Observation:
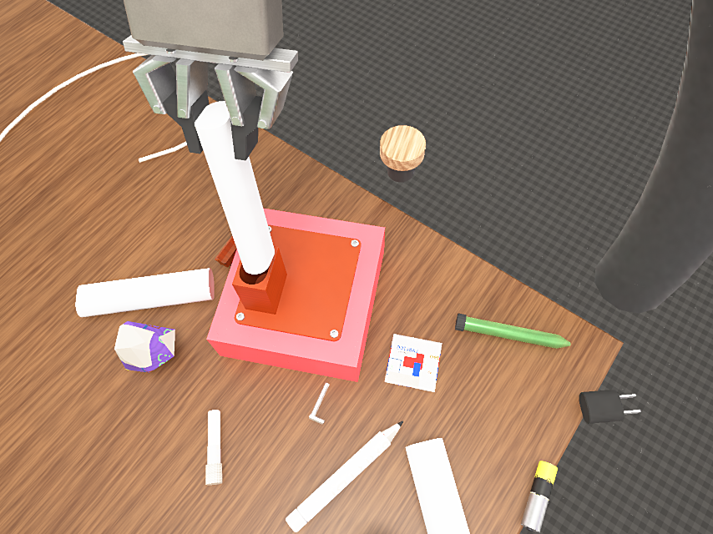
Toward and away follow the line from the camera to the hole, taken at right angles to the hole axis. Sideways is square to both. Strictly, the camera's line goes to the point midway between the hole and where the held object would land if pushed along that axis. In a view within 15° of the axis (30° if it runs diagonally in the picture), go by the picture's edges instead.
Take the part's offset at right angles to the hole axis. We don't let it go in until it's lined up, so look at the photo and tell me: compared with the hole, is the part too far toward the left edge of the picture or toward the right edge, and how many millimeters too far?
Toward the right edge, 4.4 mm

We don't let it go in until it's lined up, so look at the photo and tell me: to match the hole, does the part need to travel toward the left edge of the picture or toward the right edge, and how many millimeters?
Toward the left edge, 4.4 mm

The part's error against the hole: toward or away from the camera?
Toward

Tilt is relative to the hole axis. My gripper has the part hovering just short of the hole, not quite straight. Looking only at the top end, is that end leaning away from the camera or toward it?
Away from the camera.
